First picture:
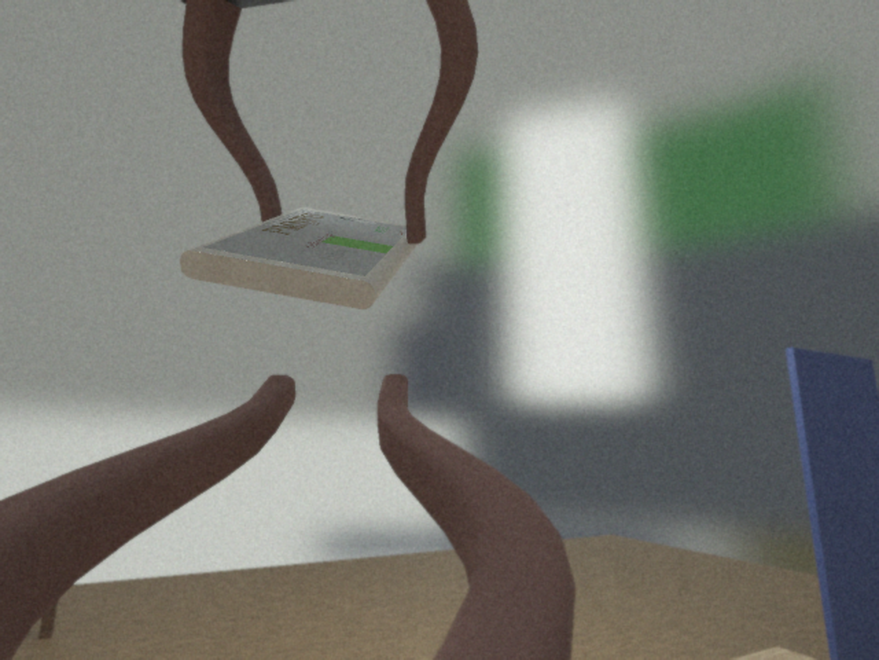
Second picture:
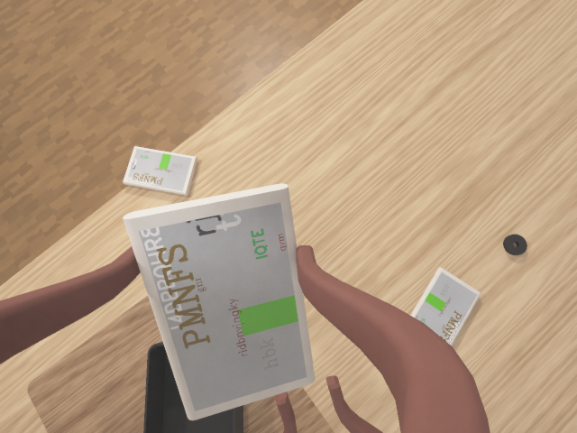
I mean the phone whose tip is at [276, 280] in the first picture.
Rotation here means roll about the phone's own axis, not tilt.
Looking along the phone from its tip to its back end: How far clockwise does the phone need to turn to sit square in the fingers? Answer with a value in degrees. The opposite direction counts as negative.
-13

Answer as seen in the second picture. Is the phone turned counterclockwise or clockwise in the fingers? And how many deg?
counterclockwise, 13 degrees
